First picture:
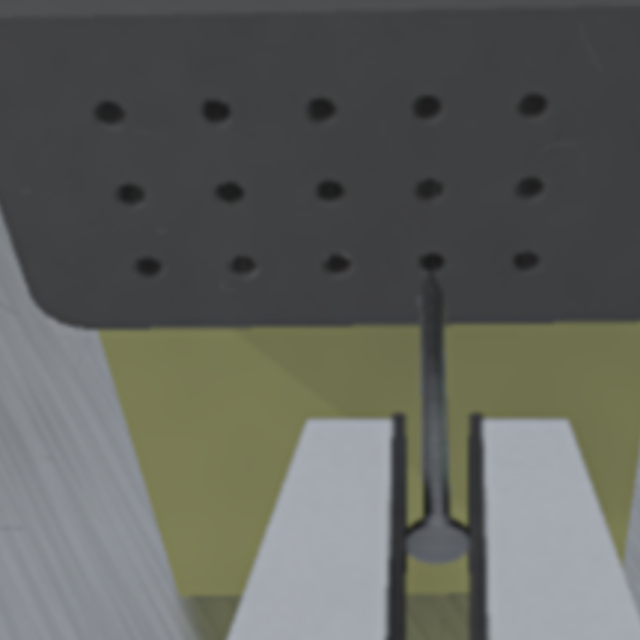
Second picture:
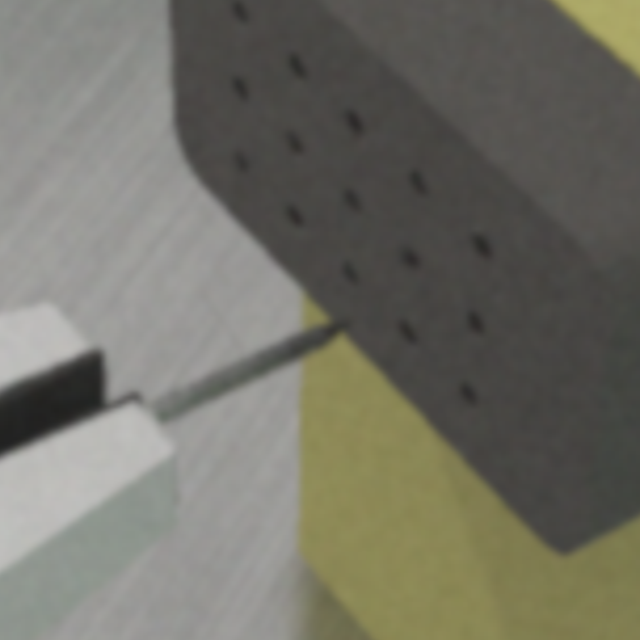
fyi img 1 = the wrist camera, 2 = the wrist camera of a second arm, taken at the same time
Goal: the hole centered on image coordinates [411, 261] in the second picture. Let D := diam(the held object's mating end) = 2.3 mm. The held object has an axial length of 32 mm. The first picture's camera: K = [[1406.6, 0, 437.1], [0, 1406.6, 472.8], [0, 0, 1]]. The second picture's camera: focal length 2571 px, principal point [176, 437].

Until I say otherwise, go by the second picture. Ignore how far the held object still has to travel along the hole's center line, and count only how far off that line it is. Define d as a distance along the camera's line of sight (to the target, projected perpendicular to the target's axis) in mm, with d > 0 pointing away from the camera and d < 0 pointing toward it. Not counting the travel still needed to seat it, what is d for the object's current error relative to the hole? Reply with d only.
3
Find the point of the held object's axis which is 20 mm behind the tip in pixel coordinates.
[165, 409]
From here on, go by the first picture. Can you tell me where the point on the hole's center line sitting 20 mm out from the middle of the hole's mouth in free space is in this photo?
[429, 349]
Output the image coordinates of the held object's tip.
[430, 271]
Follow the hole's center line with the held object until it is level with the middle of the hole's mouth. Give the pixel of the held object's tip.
[430, 224]
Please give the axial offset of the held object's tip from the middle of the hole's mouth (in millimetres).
6 mm
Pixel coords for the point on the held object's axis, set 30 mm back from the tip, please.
[437, 525]
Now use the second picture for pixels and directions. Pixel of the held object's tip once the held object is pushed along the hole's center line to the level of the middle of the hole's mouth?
[409, 293]
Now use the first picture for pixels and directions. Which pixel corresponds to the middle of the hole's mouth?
[429, 191]
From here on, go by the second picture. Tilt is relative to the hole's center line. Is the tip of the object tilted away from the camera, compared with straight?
Yes
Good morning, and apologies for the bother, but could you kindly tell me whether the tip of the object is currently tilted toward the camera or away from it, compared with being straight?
Away
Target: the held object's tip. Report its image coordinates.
[351, 321]
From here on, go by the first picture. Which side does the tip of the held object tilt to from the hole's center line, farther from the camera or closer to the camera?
Farther
